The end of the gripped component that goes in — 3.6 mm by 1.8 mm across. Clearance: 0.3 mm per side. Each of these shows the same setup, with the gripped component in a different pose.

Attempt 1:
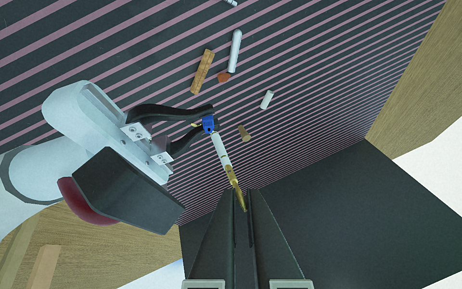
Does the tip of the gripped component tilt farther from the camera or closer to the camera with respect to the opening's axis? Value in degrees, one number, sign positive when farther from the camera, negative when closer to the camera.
0
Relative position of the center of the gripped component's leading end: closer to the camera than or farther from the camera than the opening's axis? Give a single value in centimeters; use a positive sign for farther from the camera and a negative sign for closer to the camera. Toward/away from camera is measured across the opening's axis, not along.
-0.84
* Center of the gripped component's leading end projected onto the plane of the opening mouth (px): (211, 122)

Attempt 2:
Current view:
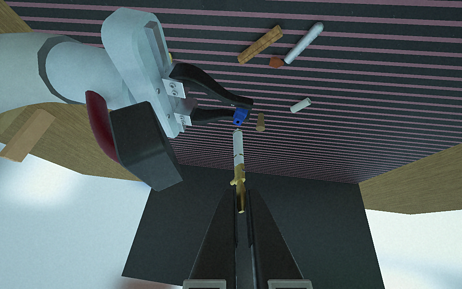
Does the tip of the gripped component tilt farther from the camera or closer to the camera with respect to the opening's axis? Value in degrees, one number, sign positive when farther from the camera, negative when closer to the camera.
13
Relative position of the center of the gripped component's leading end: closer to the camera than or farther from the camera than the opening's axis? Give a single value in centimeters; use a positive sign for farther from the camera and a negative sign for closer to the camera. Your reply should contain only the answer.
-0.63
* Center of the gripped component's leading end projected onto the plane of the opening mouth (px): (240, 118)

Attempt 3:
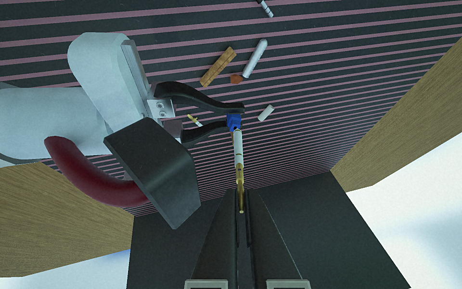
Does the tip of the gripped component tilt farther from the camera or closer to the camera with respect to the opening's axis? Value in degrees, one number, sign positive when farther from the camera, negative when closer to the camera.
2
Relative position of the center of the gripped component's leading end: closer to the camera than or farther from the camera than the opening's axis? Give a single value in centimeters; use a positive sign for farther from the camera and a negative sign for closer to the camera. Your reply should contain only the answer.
-0.35
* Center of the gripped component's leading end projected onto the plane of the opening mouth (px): (236, 124)

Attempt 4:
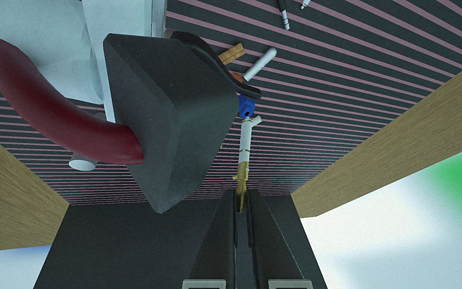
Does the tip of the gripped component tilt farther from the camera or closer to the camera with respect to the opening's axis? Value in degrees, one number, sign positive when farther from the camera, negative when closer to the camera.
-15
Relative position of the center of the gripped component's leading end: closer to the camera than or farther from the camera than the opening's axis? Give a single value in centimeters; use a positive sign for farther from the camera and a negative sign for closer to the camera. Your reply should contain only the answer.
0.16
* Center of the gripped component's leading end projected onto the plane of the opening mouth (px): (247, 115)

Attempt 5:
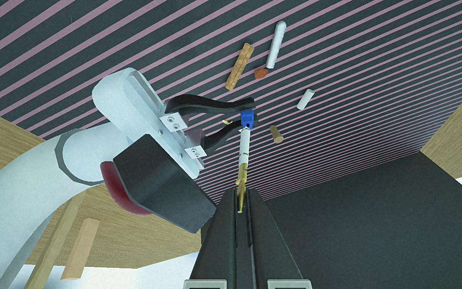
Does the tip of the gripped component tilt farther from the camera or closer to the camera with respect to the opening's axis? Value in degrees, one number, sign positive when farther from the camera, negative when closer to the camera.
-1
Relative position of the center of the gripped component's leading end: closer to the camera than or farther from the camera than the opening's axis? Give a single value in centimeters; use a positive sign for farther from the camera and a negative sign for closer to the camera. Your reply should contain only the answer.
0.02
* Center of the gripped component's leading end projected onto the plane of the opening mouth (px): (245, 125)

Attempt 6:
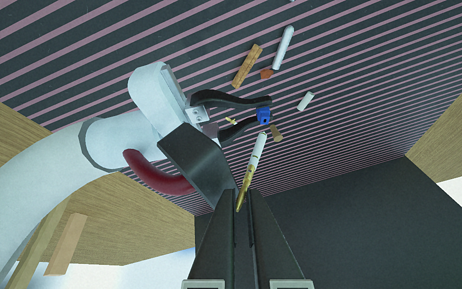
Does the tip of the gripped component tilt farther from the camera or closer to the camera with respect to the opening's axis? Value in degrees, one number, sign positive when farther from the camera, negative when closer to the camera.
7
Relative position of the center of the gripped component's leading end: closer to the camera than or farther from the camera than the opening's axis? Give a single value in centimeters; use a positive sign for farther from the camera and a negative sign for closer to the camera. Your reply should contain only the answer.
-0.42
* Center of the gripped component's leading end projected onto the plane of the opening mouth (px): (260, 118)

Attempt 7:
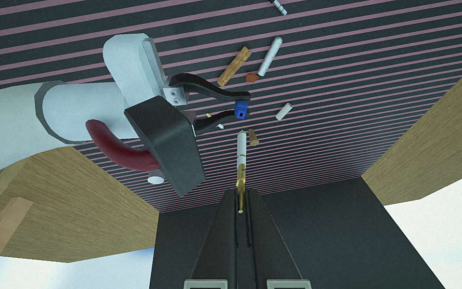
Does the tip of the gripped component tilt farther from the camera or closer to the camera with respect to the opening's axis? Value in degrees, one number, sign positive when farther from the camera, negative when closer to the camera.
2
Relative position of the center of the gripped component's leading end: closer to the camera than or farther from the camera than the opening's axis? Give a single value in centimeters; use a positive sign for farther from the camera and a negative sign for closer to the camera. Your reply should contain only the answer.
0.01
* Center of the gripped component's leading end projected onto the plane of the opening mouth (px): (241, 114)

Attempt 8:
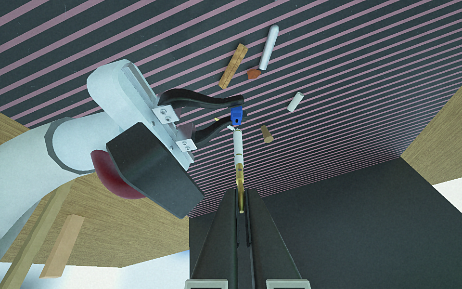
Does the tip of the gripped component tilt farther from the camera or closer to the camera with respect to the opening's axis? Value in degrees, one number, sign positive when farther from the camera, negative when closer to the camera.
0
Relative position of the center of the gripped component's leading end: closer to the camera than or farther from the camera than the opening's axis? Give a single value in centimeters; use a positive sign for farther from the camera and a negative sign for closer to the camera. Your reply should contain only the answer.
0.00
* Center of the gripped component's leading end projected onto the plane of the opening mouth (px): (236, 120)
